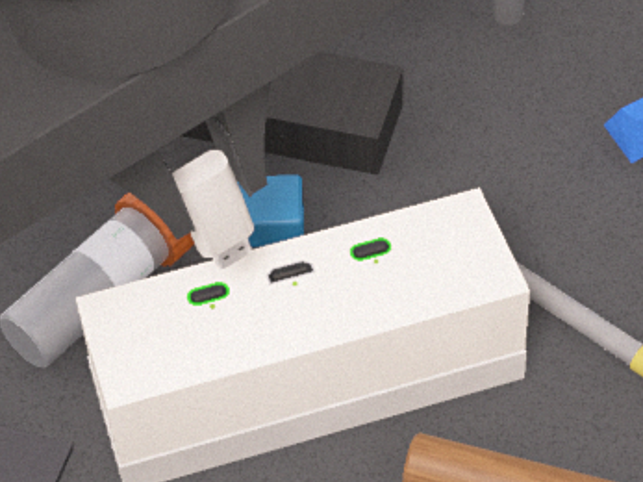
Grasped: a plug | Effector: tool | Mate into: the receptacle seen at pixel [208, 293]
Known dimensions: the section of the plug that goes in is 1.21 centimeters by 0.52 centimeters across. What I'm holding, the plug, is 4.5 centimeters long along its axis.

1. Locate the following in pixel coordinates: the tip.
(233, 256)

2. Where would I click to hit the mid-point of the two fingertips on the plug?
(208, 194)

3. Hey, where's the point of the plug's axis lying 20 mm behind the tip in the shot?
(218, 219)

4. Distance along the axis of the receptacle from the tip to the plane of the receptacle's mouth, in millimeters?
33.1 mm

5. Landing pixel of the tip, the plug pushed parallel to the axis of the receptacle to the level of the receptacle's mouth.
(240, 319)

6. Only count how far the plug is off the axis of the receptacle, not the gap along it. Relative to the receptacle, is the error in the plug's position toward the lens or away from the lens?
Toward the lens

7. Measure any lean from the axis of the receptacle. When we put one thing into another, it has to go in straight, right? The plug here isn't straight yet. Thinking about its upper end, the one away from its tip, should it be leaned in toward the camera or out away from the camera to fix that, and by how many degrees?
Out away from the camera, 2 degrees.

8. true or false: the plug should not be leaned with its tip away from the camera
true

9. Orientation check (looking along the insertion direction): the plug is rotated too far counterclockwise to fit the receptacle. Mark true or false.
True

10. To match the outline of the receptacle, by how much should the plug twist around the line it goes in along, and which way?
Clockwise, 14°.

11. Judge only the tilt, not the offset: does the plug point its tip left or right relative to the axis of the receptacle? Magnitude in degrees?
9° right

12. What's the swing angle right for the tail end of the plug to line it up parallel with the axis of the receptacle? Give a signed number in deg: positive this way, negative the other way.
9

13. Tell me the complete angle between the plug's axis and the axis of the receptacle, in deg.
9
